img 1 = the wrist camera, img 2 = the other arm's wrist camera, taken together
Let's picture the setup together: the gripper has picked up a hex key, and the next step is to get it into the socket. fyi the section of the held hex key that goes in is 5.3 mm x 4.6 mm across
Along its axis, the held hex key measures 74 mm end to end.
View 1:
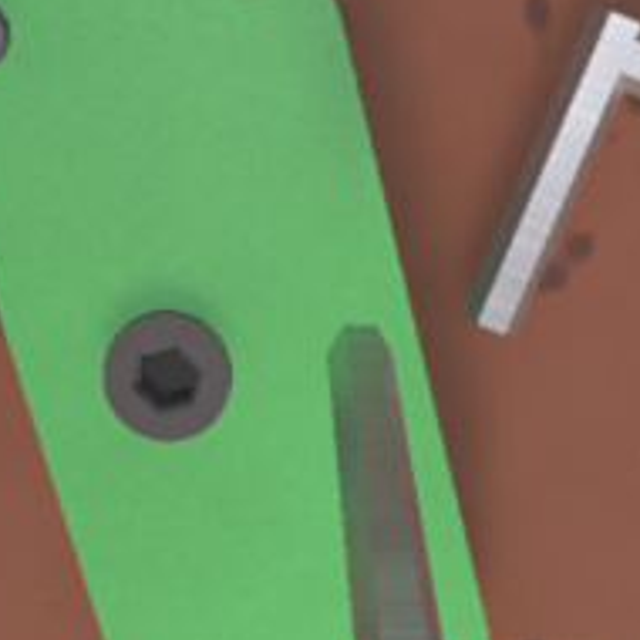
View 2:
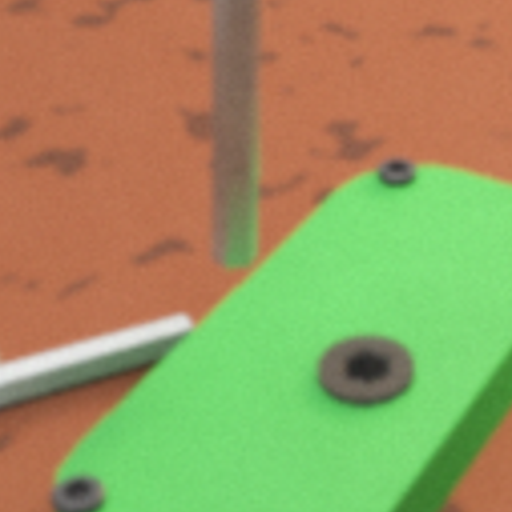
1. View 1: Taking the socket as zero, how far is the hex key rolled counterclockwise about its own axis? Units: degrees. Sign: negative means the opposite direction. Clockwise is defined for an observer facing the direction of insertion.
-15
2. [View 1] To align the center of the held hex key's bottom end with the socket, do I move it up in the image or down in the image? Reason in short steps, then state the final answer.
Tip at (359, 351), socket at (166, 378)
Gap along the axis ≈ 9.0 mm
Pushed straight in, it lands at (357, 330)
Its miss has a component of 50.3 px up in the image
Scale that way ≈ 11.63 px/mm
Offset = 50.3 / 11.63 = 4.3 mm
=> down
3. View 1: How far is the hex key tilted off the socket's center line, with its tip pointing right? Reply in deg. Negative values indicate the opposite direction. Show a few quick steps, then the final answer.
Tip at (359, 351)
30 mm back along its center line: (380, 507)
If it were straight, that would be at (365, 445)
The difference has a component of 16.6 px right
At about 15.01 px/mm, that's 16.6 / 15.01 = 1.1 mm
Its rear end leans asin(1.1 / 30) = 2° that way, so its tip points left
=> -2
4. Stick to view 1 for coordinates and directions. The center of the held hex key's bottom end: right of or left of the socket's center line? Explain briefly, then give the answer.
Tip at (359, 351), socket at (166, 378)
Gap along the axis ≈ 9.0 mm
Pushed straight in, it lands at (357, 330)
Its miss has a component of 190.8 px right
Scale that way ≈ 11.63 px/mm
Offset = 190.8 / 11.63 = 16.4 mm
=> right
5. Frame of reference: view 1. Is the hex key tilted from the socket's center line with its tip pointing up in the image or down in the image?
up
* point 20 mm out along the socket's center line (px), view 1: (145, 436)
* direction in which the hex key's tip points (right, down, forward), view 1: [0.00, -0.53, 0.85]
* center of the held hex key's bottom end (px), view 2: (234, 259)
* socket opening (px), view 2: (366, 365)
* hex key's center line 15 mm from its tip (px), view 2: (235, 140)
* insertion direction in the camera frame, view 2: [-0.03, 0.79, 0.62]
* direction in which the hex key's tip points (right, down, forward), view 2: [-0.10, 0.86, 0.51]
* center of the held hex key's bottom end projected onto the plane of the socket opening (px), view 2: (240, 320)
